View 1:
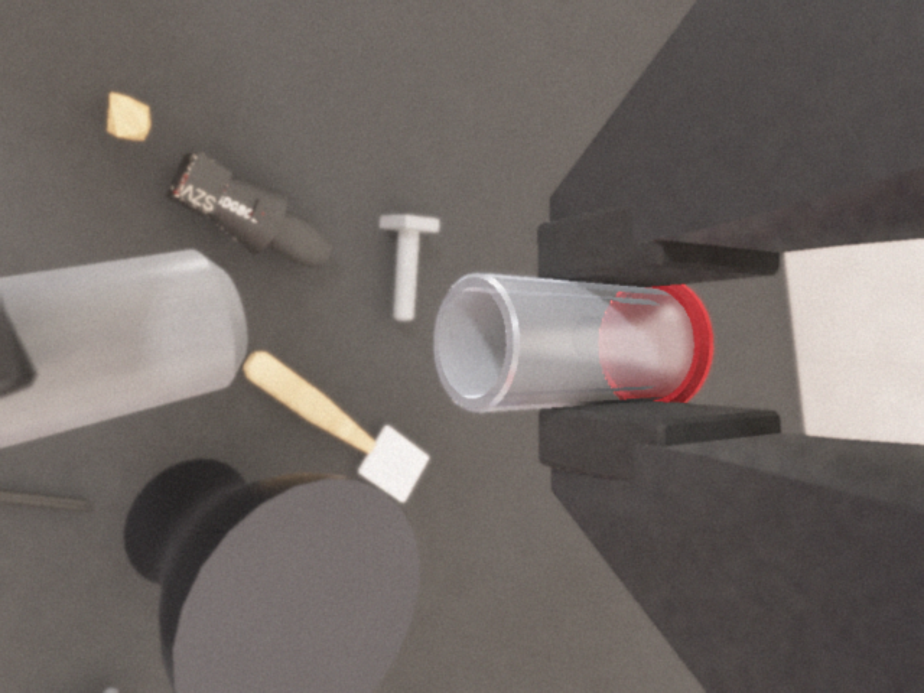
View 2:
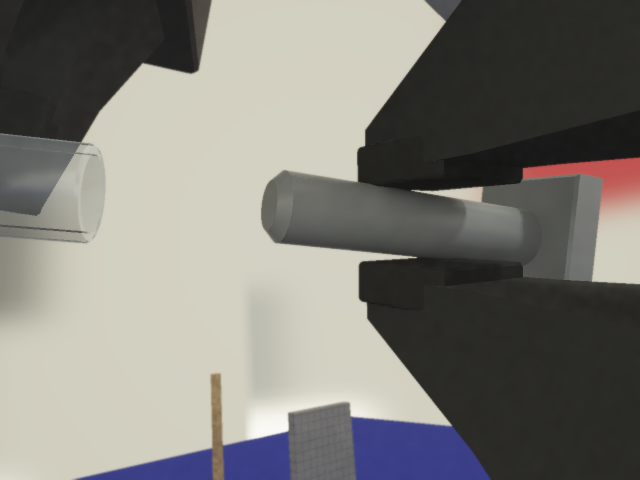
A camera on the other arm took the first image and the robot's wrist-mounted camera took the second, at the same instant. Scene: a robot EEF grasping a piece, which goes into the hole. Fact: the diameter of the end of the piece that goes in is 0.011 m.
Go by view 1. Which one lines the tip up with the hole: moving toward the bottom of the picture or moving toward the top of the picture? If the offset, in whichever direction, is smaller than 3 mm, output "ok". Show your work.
Tip at (227, 315), hole at (470, 342)
Gap along the axis ≈ 24.8 mm
Pushed straight in, it lands at (473, 323)
Its miss has a component of 19.5 px toward the top of the picture
Scale that way ≈ 9.88 px/mm
Offset = 19.5 / 9.88 = 2.0 mm
Answer: ok
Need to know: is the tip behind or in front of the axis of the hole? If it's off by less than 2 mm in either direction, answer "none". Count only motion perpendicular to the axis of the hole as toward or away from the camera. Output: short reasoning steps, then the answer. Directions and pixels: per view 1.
View 1: tip at (227, 315), hole at (470, 342)
View 2: tip at (268, 205), hole at (93, 194)
Let g be the gap along the axis, d the offset away from view 1's camera, and s the offset downward in view 1
s ≈ -2.0 mm
In view 1 it looks 19.4 mm out along the axis: 0.79 g + 0.61 d + 0.01 s = 19.4
In view 2 it looks -0.8 mm across the axis (down is positive): 0.98 d + 0.19 s = -0.8
Solving: g = 24.9 mm, d = -0.4 mm
Answer: none
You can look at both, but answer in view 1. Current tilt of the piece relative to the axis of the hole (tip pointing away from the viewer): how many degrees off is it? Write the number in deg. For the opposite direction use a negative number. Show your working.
If it were straight, the piece would be seen about 72° from end-on
It's seen about 72° from end-on
Its back end leans 72 - 72 = 0°
Answer: 0
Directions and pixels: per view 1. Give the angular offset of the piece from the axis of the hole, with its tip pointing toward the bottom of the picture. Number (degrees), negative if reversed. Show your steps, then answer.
Tip at (227, 315)
10 mm back along its center line: (90, 343)
If it were straight, that would be at (86, 311)
The difference has a component of 32.8 px toward the bottom of the picture
At about 14.03 px/mm, that's 32.8 / 14.03 = 2.3 mm
Its back end leans asin(2.3 / 10) = 13° that way, so its tip points toward the top of the picture
Answer: -13
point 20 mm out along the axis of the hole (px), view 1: (282, 340)
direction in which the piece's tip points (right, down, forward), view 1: [0.78, -0.23, 0.59]
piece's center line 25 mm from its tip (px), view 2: (410, 223)
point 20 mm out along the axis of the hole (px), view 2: (235, 207)
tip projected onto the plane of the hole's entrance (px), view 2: (89, 188)
